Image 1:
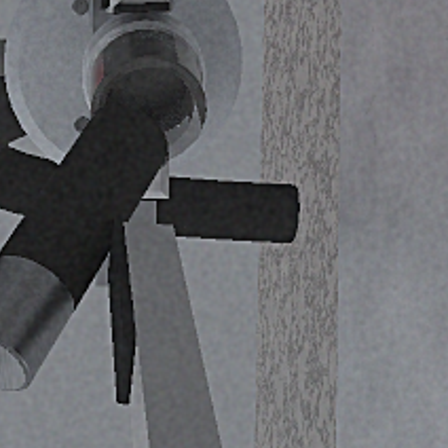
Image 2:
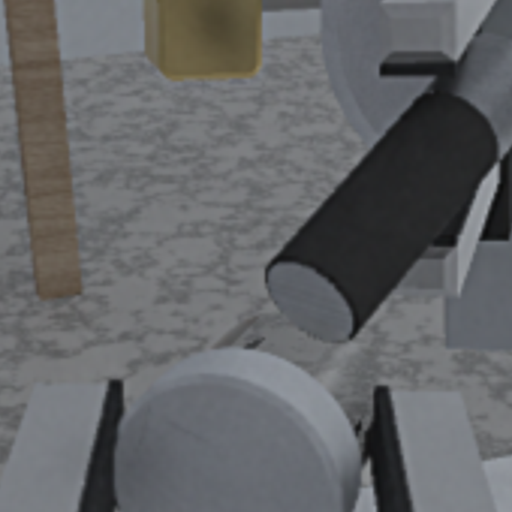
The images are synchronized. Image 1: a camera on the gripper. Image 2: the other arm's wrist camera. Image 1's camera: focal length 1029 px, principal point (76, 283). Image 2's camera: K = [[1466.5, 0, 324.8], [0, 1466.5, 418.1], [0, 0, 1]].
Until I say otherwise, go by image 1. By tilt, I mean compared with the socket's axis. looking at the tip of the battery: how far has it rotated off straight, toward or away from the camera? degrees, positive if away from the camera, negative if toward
-16°
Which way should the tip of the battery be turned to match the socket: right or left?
Left
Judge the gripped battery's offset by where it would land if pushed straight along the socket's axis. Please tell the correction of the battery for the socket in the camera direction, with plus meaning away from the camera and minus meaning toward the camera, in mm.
+5.0 mm
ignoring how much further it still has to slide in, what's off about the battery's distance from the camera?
it's too close
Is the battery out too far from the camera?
No
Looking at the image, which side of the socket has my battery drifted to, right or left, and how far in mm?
Left, 3.8 mm
